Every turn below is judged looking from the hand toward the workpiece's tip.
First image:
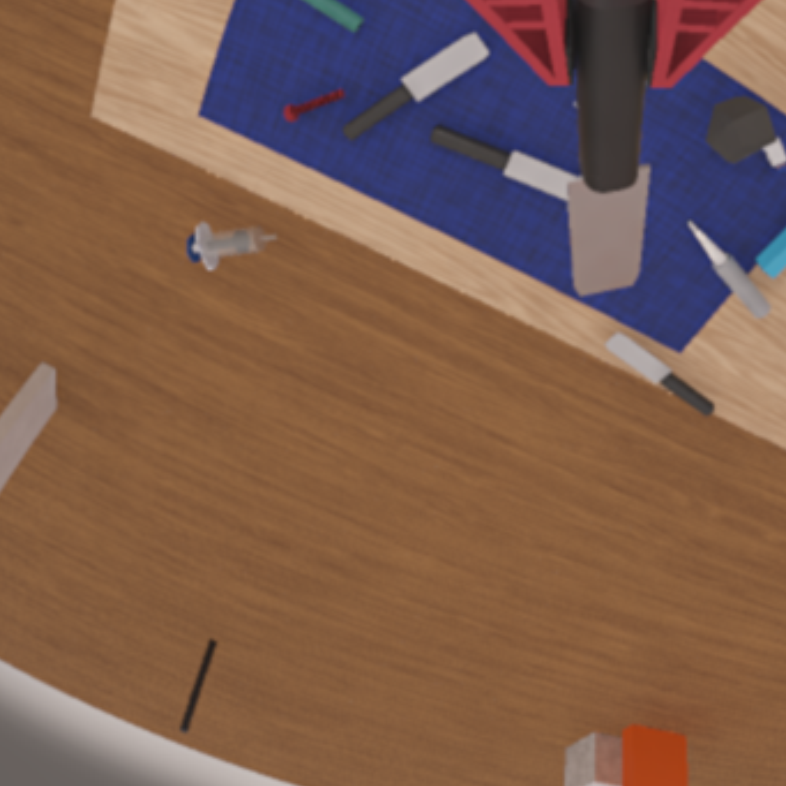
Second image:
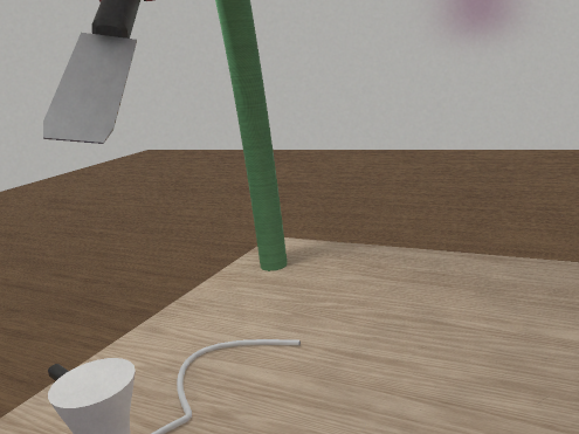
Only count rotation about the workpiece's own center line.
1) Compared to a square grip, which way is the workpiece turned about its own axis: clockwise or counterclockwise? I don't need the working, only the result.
counterclockwise
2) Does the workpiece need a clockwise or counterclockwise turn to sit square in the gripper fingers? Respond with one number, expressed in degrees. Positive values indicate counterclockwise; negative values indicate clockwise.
-14
